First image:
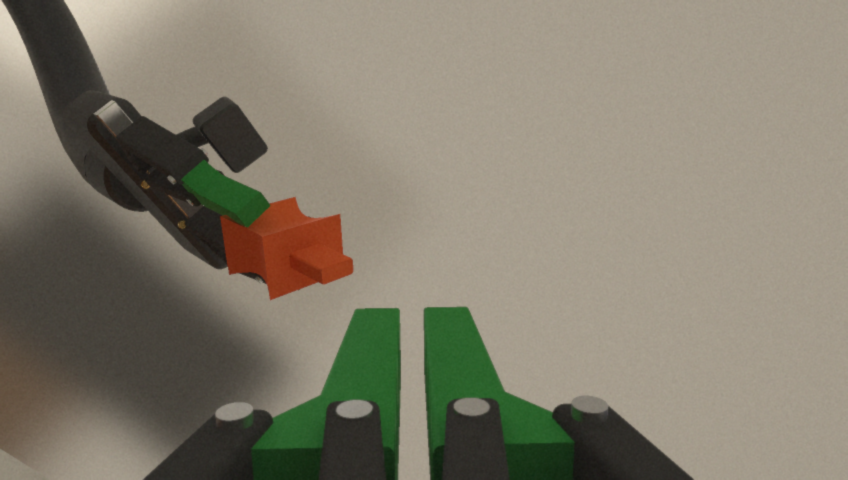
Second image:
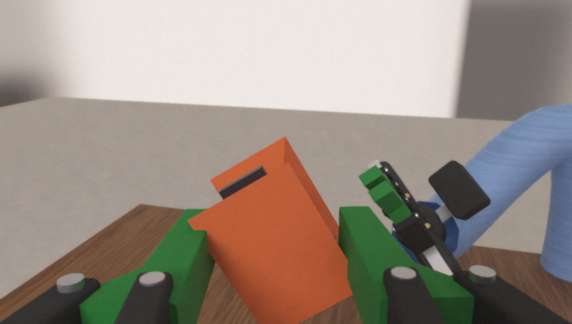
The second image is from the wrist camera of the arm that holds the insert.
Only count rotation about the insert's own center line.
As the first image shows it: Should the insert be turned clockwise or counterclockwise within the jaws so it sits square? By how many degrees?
Counterclockwise, 30 degrees

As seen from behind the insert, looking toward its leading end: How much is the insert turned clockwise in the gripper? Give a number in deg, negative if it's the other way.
-30

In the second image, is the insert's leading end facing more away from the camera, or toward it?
Away

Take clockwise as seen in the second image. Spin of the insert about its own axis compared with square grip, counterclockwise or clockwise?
Counterclockwise
